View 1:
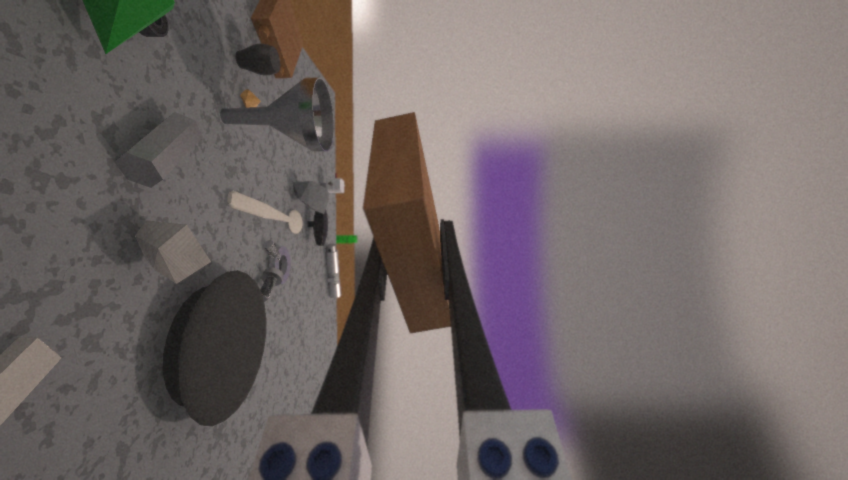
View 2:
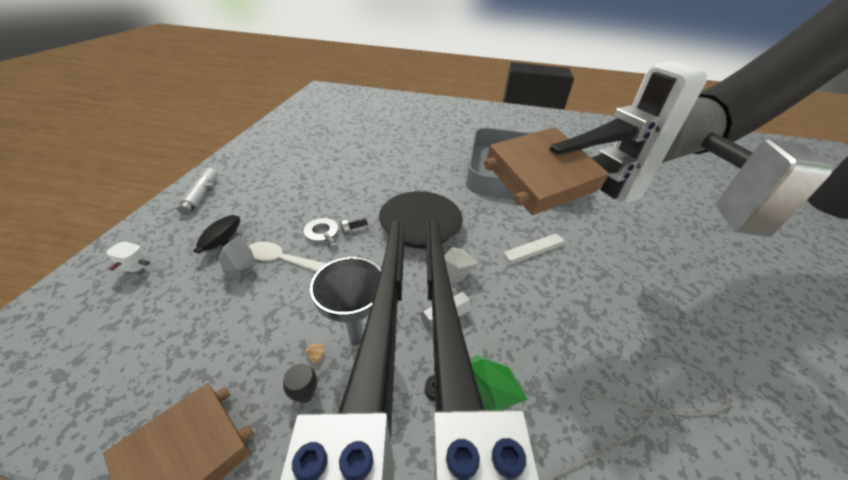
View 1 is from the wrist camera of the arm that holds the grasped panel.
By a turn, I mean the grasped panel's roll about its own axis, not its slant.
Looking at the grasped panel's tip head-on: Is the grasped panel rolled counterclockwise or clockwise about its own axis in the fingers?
Clockwise

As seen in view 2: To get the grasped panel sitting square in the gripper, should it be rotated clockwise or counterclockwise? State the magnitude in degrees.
Counterclockwise, 11°

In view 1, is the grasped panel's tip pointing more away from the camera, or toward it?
Away

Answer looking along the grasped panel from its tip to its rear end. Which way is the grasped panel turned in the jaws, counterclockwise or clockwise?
Clockwise
